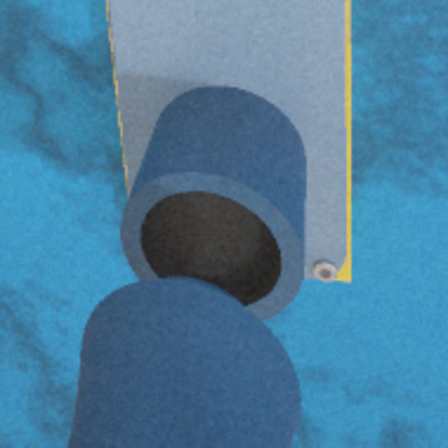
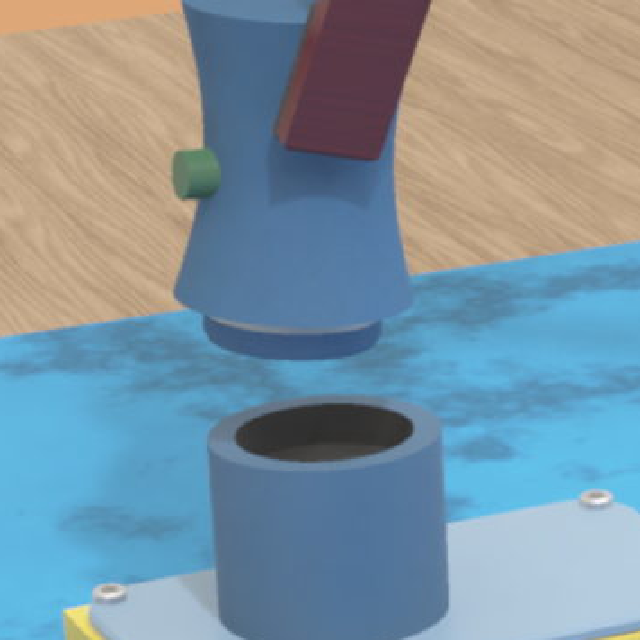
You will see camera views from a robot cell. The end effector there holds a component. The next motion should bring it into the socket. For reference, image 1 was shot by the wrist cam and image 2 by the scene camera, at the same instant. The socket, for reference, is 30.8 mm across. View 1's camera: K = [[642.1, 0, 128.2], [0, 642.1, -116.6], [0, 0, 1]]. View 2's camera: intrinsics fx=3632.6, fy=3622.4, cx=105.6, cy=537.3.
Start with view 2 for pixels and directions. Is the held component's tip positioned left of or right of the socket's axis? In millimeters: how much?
left, 4 mm
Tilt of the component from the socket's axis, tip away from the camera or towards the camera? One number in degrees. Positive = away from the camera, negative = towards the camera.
-1.2
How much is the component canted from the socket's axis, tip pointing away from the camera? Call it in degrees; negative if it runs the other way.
-1.2
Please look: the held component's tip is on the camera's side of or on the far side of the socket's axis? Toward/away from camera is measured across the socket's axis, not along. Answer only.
camera's side
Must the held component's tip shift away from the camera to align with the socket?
yes
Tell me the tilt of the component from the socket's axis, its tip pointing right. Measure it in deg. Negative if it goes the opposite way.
-5.2
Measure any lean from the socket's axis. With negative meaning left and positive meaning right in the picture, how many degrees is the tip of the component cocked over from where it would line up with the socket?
-5.2°
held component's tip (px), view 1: (192, 342)
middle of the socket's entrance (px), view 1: (208, 251)
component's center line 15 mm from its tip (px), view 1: (178, 418)
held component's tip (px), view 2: (292, 336)
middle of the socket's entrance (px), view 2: (324, 432)
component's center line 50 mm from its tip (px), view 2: (302, 44)
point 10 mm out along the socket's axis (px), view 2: (320, 376)
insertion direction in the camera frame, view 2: [0.07, 0.94, 0.35]
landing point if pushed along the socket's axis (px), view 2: (297, 435)
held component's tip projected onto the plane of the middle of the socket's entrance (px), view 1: (206, 267)
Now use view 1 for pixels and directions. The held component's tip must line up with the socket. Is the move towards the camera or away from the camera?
towards
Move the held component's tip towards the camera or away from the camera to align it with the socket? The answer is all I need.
towards
